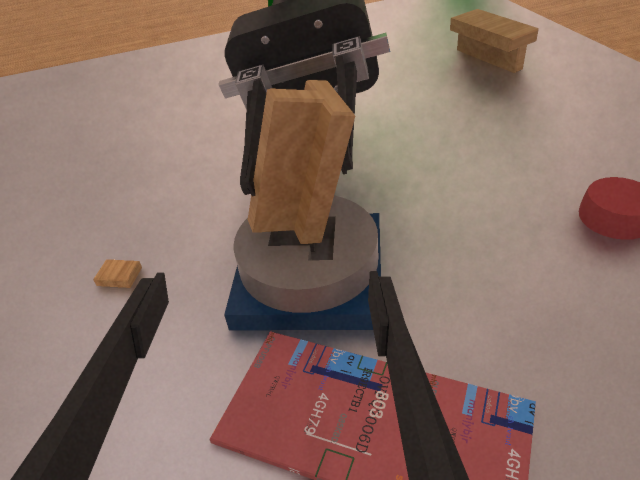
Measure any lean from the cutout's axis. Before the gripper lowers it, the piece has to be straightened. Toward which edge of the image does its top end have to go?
Left
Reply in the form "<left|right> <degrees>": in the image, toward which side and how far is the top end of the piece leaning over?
right 17
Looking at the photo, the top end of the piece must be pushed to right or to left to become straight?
left
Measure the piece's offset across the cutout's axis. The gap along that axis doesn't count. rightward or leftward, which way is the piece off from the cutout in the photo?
leftward
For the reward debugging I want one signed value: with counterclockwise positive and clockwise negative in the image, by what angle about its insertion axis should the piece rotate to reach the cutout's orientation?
-24°
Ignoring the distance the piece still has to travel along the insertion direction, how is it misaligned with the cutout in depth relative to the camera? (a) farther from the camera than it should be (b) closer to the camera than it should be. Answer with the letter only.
a
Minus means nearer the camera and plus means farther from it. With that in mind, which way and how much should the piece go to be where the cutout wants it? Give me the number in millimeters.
-4.2 mm
